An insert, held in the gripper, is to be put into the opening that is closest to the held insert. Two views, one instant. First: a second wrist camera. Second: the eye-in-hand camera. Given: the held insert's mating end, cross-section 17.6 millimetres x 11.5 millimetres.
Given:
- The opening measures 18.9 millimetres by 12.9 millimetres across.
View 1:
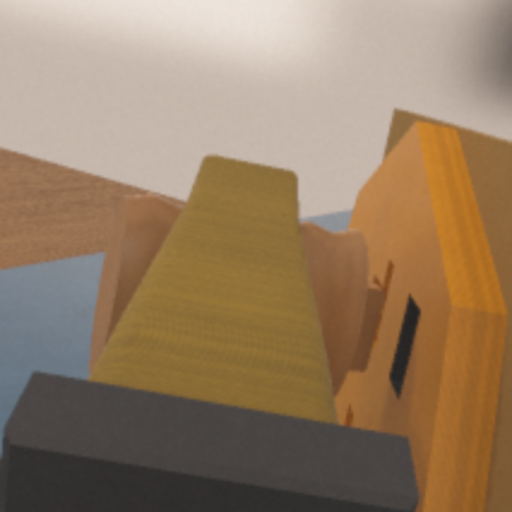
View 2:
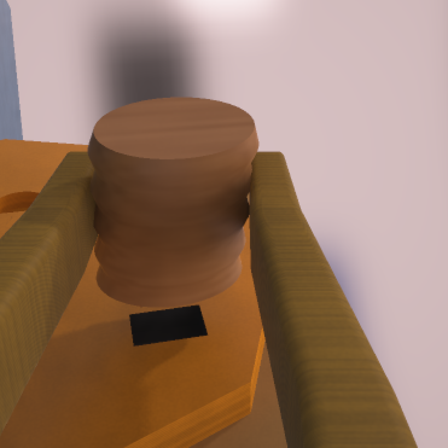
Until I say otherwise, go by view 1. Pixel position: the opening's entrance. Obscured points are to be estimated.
[404, 346]

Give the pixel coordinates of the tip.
[365, 322]

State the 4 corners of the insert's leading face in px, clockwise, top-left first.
[365, 277], [386, 292], [366, 370], [346, 350]

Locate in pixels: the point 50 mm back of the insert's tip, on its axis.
[125, 290]

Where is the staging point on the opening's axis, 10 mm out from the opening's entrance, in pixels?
[356, 337]

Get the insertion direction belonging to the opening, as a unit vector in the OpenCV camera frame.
[0.98, 0.19, 0.10]

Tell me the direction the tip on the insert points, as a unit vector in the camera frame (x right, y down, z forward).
[0.92, 0.15, 0.36]

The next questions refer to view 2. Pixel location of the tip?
[169, 286]

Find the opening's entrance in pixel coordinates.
[167, 324]

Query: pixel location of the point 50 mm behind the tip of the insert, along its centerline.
[175, 138]

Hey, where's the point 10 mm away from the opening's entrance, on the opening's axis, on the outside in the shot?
[166, 293]

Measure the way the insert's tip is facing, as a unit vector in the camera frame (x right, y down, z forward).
[-0.09, 0.76, 0.64]

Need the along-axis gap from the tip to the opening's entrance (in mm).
8 mm

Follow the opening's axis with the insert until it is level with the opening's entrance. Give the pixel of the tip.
[171, 309]

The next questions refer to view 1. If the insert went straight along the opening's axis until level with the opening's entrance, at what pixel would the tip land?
[401, 329]

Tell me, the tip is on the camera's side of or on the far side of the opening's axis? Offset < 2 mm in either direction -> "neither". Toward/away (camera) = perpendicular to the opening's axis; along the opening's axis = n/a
Far side

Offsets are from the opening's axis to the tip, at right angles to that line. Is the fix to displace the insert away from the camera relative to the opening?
No

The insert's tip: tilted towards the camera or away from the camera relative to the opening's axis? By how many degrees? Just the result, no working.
Away, 15.3 deg

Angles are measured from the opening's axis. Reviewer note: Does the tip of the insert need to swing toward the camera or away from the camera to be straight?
The tip needs to swing 15.3° toward the camera.

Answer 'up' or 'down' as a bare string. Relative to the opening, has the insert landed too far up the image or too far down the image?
up

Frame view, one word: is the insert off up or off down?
up

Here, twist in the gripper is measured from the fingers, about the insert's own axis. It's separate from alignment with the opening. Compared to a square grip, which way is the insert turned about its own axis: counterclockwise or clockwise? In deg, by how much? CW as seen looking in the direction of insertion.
Counterclockwise, 13.2 deg

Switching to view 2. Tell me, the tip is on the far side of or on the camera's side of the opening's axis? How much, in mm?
Far side, 6 mm

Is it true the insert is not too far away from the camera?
No
